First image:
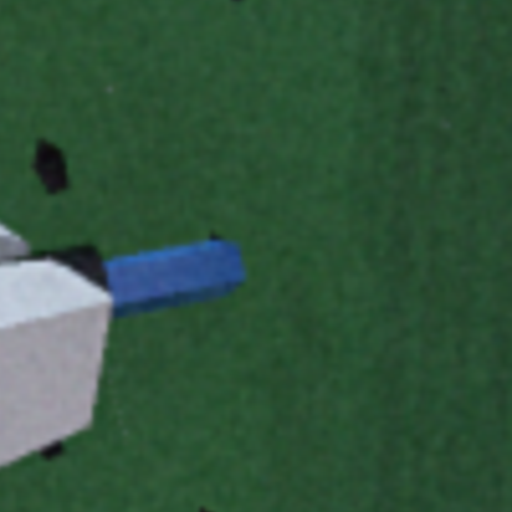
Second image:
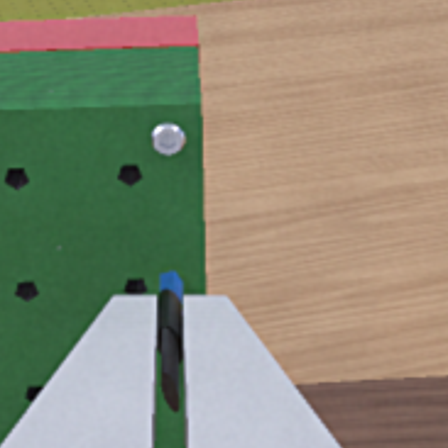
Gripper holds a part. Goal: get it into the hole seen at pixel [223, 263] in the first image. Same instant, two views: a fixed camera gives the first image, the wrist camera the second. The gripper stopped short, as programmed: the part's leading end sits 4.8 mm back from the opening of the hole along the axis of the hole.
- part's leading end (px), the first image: (226, 266)
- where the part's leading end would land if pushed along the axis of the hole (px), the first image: (283, 244)
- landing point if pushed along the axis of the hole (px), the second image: (169, 266)
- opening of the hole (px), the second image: (135, 287)
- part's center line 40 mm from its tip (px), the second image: (170, 388)
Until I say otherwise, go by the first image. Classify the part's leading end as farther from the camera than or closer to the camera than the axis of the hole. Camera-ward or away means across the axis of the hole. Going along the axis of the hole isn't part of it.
closer
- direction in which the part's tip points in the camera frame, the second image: [0.00, -0.26, 0.97]
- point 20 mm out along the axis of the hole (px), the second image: (133, 352)
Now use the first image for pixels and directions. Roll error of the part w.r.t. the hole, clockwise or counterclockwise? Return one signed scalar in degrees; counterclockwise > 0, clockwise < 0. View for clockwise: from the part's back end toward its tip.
+15
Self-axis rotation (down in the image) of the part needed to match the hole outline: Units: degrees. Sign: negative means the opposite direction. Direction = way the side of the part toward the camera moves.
+15
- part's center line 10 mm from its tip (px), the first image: (108, 289)
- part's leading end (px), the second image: (170, 281)
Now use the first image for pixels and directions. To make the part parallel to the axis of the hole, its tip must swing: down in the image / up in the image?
up
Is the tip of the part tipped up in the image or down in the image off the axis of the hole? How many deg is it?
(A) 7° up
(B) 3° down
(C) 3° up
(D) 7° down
D
